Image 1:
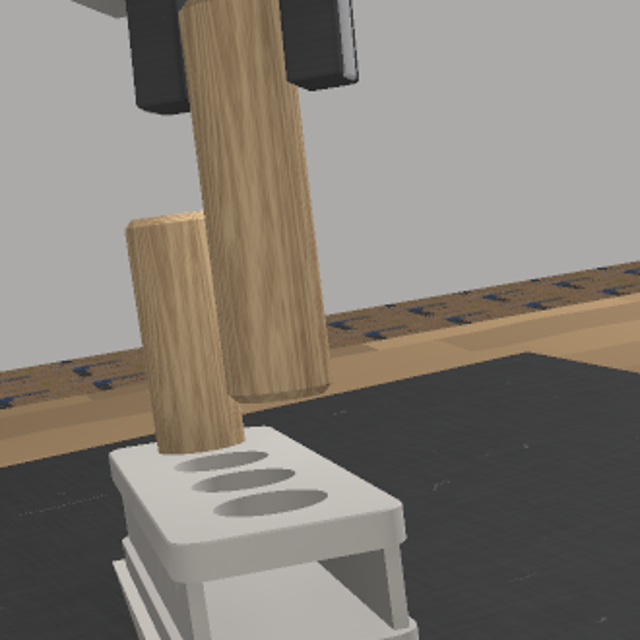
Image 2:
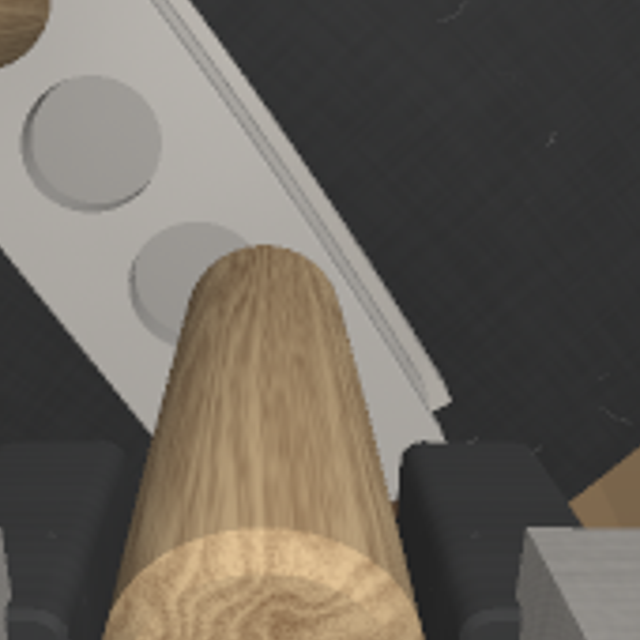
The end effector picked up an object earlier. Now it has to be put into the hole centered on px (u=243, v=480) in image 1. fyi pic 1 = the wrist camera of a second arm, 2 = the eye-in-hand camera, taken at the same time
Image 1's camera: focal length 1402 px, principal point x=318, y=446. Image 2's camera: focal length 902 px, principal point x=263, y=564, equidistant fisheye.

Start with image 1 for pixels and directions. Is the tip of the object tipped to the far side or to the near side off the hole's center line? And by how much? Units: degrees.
near side, 2°

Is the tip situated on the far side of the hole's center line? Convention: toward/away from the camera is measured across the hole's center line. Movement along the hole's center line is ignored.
no

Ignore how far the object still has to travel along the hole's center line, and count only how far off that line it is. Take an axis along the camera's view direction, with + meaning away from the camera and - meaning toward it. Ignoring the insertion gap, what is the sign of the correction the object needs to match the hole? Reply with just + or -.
+

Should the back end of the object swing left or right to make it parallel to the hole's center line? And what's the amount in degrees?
left, 1°
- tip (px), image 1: x=281, y=397
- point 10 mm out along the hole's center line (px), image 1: x=236, y=433
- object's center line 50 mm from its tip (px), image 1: x=251, y=154
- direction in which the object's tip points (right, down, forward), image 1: [0.12, 0.98, 0.13]
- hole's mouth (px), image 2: x=197, y=287
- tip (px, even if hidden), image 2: x=263, y=315
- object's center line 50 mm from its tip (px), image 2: x=263, y=471
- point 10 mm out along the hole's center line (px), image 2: x=192, y=306
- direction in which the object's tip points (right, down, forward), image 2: [0.00, -0.55, 0.84]
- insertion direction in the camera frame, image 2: [0.00, -0.58, 0.82]
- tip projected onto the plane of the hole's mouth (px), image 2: x=263, y=281
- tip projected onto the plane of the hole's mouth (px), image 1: x=292, y=476
